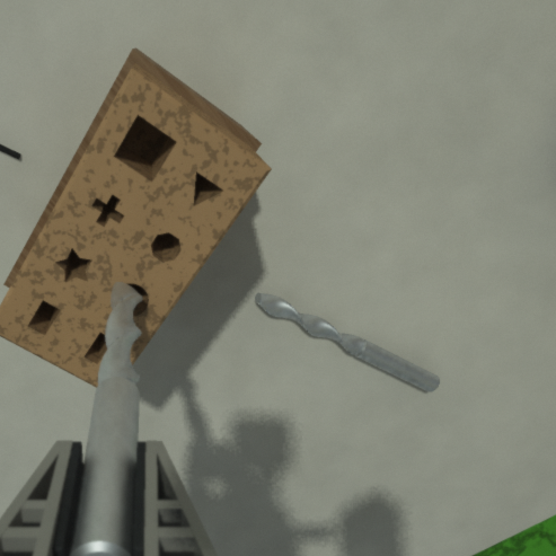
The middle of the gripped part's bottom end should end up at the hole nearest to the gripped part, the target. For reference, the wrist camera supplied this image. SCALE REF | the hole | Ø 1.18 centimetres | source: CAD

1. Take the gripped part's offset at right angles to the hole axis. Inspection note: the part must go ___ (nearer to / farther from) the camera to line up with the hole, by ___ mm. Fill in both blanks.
Farther from, 3.6 mm
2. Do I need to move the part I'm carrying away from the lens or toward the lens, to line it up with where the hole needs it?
I need to move it away from the lens.
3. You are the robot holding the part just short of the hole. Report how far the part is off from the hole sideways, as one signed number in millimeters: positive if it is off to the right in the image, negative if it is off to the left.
-1.4 mm
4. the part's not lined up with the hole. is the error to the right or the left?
to the left
